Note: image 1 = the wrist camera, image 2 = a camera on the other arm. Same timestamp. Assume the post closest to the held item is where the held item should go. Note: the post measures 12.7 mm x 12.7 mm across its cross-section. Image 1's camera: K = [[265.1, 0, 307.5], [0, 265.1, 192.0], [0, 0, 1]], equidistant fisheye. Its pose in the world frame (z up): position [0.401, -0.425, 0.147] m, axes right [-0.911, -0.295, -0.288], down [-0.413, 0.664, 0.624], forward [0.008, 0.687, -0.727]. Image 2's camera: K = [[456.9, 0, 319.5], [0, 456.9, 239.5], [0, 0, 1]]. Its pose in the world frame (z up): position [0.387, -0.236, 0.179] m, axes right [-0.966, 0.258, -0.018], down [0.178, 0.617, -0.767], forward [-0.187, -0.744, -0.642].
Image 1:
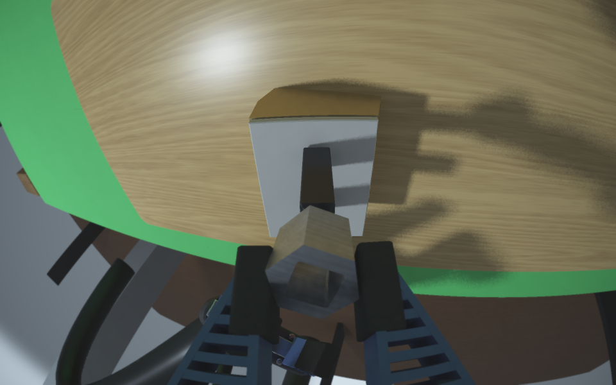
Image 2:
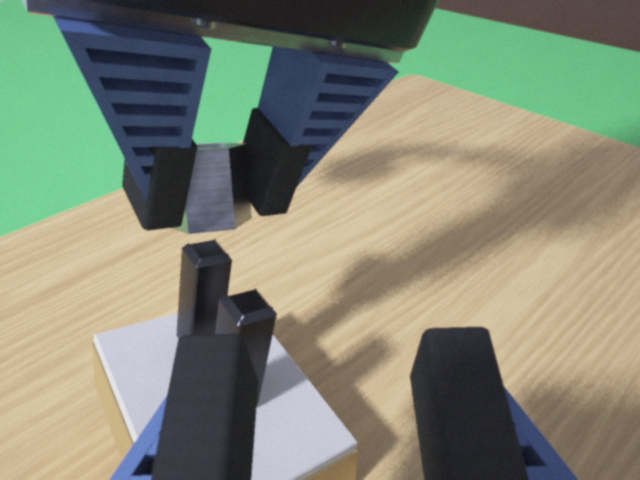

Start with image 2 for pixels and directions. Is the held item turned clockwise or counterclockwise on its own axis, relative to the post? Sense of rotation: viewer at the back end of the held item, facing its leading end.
Clockwise
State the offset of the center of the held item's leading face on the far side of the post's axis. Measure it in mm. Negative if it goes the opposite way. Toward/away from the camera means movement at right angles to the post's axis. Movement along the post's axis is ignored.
-0.1
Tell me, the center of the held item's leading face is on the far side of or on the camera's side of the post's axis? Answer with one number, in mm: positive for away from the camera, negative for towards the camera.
-0.1
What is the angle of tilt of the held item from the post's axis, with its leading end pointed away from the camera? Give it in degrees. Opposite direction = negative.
-16
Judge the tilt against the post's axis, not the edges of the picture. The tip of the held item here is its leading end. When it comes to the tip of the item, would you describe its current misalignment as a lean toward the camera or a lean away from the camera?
Toward
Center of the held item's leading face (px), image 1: (317, 240)
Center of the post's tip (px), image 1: (317, 219)
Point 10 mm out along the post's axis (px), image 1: (317, 240)
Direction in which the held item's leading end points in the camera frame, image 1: [0.07, -0.36, 0.93]
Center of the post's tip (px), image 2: (207, 248)
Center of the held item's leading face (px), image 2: (209, 222)
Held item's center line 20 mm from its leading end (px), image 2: (203, 158)
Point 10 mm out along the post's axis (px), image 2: (210, 222)
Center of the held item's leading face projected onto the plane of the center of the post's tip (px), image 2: (207, 248)
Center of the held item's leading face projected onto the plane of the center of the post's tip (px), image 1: (317, 219)
